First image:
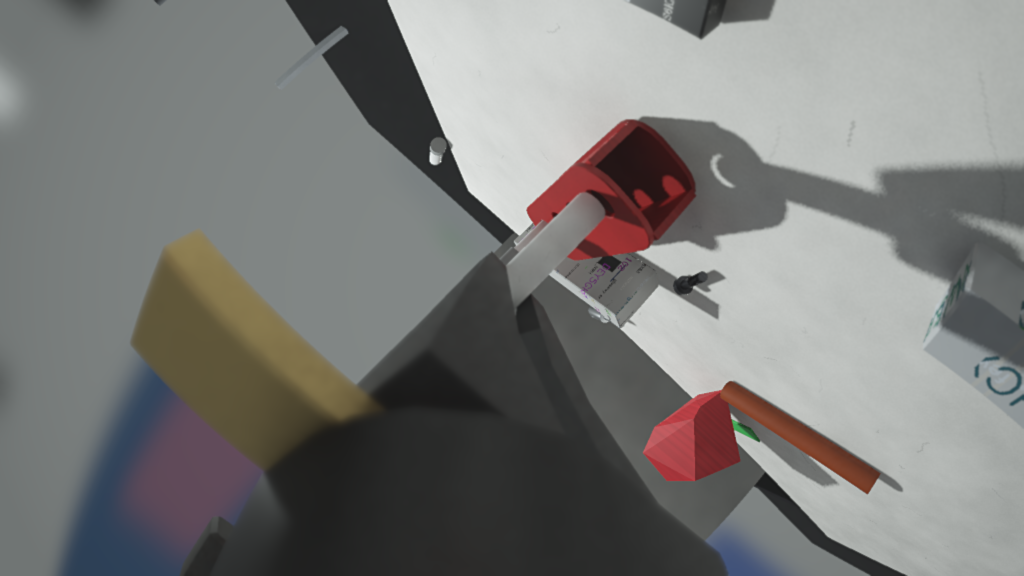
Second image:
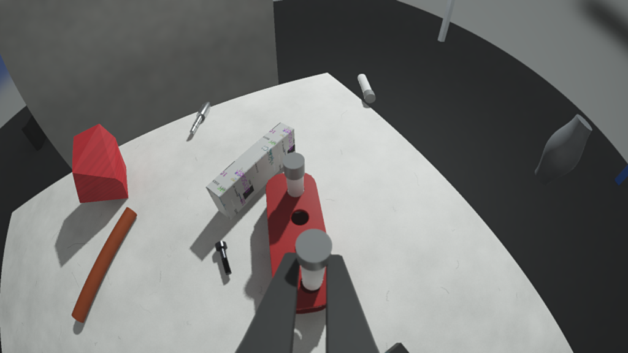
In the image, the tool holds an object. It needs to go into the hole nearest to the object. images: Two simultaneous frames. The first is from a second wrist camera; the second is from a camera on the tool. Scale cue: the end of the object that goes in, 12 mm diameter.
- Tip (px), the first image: (593, 204)
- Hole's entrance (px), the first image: (599, 204)
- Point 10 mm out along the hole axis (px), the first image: (580, 223)
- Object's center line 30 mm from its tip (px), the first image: (533, 264)
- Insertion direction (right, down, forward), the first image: [0.70, -0.70, 0.10]
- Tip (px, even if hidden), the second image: (312, 281)
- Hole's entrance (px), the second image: (310, 283)
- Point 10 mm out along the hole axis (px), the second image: (310, 279)
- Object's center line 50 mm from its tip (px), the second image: (313, 252)
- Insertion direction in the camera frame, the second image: [-0.02, 0.62, 0.78]
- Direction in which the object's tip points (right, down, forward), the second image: [-0.02, 0.62, 0.78]
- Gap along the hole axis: 1.5 mm
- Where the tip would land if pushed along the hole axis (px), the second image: (312, 281)
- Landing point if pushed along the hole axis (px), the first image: (596, 201)

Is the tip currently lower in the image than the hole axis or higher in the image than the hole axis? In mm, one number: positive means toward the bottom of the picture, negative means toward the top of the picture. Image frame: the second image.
-1.3

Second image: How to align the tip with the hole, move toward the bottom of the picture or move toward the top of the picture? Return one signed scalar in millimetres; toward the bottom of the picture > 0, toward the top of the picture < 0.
+1.3

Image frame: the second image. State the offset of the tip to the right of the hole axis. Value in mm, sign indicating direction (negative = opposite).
+1.2

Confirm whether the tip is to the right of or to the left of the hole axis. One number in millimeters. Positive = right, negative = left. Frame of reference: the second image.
+1.2
